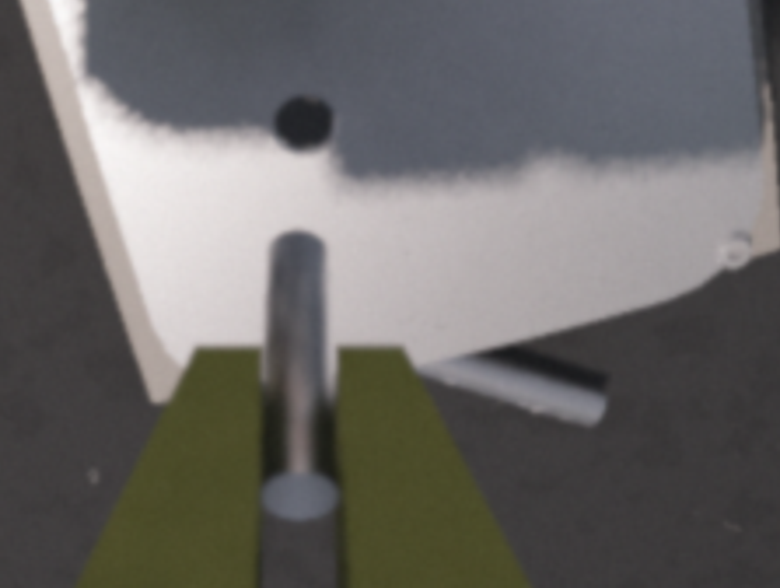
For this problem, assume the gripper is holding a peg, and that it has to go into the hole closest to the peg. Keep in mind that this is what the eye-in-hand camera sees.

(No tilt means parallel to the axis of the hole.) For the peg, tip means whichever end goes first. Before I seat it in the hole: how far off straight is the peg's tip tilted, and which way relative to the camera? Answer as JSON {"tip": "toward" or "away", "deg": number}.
{"tip": "toward", "deg": 8}
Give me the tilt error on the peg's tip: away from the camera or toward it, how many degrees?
Toward the camera, 8°
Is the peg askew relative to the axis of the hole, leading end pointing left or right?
Right
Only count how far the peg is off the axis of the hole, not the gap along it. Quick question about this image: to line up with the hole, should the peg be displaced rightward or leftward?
It should be displaced rightward.
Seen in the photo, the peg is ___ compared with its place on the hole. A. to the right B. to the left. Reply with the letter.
B
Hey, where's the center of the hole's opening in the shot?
(305, 125)
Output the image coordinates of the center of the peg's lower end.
(297, 253)
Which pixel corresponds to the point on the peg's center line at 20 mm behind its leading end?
(298, 382)
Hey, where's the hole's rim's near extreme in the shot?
(301, 99)
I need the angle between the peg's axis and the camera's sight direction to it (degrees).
41
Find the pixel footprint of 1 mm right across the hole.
7.9
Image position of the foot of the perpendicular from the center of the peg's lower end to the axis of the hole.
(324, 239)
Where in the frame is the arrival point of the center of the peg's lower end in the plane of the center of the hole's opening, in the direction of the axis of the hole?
(282, 138)
